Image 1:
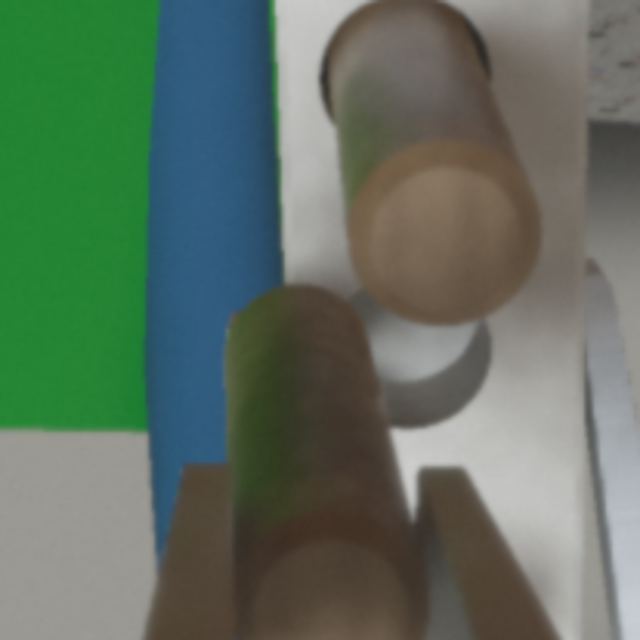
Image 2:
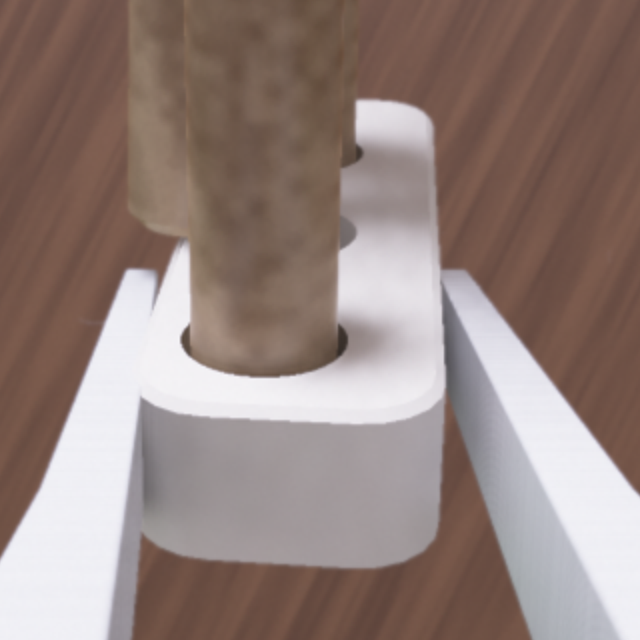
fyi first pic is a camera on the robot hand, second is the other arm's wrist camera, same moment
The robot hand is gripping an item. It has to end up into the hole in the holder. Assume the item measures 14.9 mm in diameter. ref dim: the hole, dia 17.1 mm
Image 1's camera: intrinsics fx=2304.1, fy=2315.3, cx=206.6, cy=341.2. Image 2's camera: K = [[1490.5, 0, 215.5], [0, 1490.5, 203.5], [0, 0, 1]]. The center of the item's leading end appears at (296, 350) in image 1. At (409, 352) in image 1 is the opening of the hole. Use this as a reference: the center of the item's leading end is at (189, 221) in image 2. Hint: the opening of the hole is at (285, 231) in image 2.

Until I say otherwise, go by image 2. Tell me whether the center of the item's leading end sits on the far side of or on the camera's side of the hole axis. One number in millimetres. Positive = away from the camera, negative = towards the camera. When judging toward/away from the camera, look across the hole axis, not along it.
2.1

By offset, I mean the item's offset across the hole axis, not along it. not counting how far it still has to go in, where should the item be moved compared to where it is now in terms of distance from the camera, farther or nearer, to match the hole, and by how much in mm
nearer, 2.1 mm

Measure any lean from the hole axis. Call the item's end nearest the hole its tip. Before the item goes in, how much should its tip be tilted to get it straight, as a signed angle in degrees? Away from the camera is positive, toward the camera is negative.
+3.2°

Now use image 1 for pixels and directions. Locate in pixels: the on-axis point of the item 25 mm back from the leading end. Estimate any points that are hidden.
(306, 424)

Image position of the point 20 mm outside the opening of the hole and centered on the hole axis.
(421, 422)

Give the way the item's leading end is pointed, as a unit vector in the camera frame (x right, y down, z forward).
[0.00, -0.27, 0.96]

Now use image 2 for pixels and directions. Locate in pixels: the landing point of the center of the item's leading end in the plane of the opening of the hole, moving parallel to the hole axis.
(190, 225)

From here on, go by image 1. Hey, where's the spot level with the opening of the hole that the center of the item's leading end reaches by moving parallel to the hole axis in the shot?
(296, 348)

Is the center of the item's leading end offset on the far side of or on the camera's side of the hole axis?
Camera's side

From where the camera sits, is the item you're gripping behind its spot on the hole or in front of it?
In front
